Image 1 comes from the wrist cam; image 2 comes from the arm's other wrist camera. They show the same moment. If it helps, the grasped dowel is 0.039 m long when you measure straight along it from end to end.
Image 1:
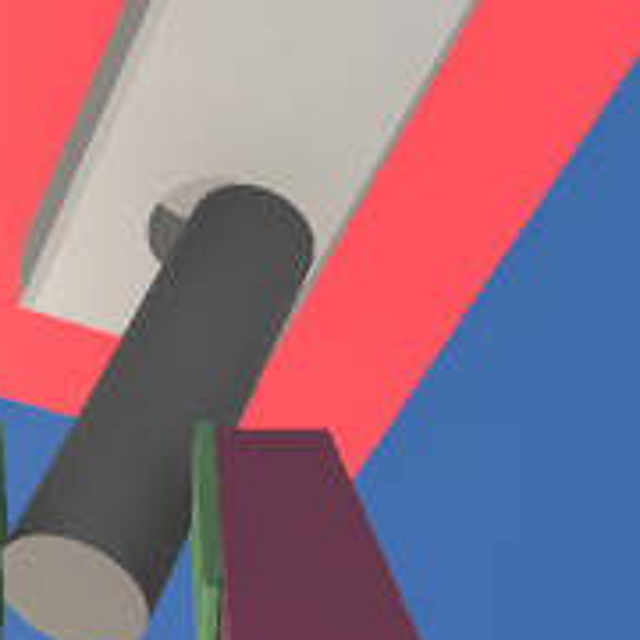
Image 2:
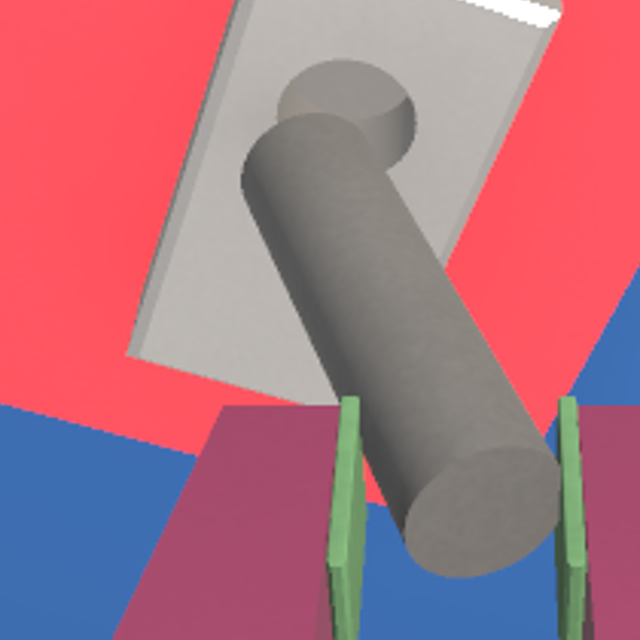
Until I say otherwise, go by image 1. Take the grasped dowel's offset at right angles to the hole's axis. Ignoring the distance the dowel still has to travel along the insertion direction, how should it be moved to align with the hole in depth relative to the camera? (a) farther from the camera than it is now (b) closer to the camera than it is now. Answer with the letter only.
a

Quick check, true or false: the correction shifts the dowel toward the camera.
False

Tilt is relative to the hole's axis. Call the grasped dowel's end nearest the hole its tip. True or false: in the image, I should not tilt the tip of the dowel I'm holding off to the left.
False

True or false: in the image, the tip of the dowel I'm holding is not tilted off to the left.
True
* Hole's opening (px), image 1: (213,231)
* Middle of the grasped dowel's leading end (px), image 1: (251,239)
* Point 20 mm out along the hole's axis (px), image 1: (224,394)
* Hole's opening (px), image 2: (346,121)
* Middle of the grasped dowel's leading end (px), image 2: (307,173)
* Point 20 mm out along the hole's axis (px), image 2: (329,279)
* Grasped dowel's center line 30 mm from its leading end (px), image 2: (436,417)
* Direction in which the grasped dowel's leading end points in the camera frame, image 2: [-0.35, -0.61, 0.71]
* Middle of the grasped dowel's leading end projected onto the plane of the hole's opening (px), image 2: (311,144)
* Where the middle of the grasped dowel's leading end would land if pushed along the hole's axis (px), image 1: (248,210)

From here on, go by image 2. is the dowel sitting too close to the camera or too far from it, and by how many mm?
too far from the camera, 3 mm

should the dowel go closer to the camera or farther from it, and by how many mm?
closer to the camera, 3 mm

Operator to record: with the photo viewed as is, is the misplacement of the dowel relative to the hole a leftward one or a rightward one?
Leftward

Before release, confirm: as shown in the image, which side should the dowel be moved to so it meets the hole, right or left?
Right
